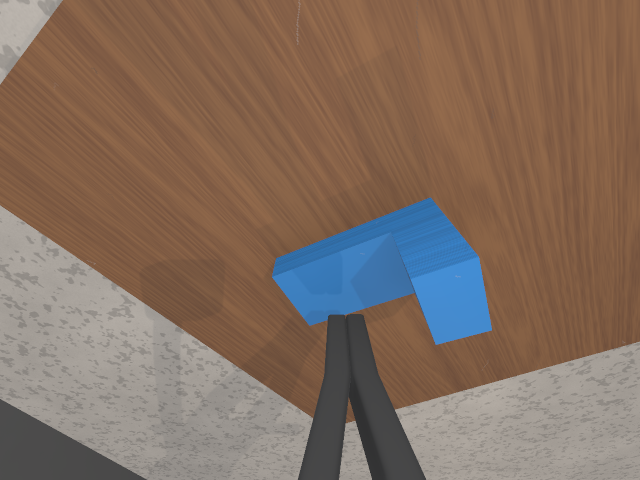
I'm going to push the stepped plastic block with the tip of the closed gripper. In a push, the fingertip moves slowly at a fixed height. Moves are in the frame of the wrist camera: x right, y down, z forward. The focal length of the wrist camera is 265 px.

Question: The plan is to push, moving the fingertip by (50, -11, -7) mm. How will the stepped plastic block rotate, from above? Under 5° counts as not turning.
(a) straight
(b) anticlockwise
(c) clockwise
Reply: b

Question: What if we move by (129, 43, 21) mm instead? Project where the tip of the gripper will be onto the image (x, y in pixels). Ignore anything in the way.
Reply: (576, 396)

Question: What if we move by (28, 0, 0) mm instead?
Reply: (405, 330)
